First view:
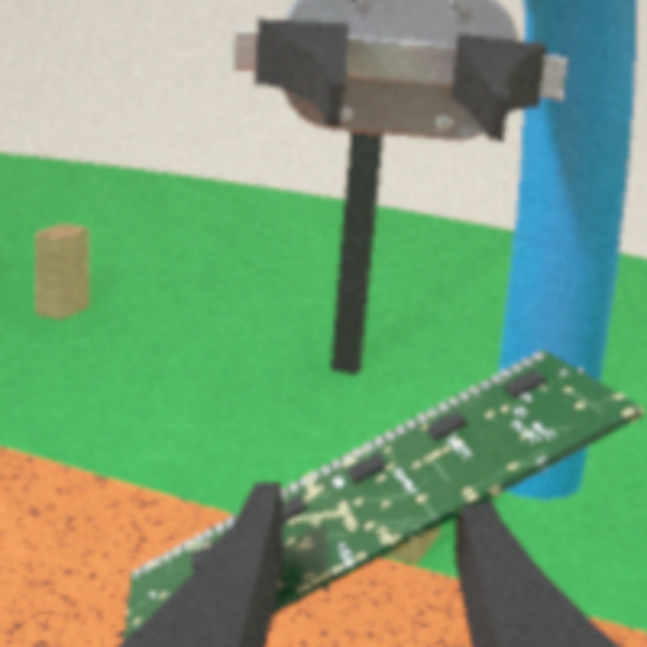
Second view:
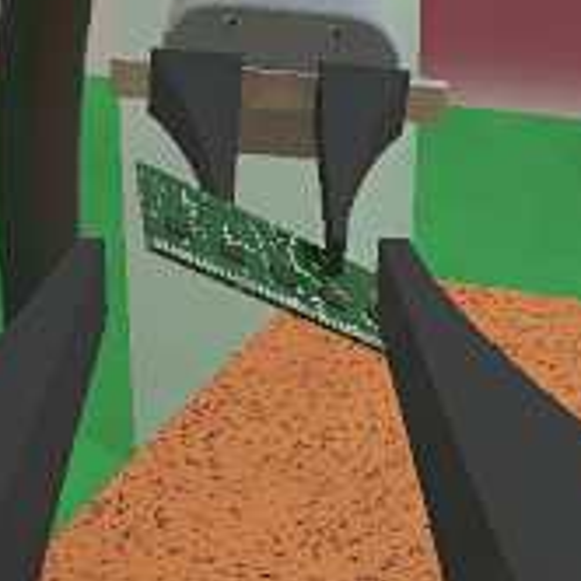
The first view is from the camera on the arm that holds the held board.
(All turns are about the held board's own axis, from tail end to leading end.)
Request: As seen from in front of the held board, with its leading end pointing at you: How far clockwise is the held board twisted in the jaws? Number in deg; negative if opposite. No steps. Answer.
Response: 27
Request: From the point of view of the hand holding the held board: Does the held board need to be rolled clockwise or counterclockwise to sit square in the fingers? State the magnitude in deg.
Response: 27 degrees clockwise
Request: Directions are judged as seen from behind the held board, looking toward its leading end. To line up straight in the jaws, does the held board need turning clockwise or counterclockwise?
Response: clockwise
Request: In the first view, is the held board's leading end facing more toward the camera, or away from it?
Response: away
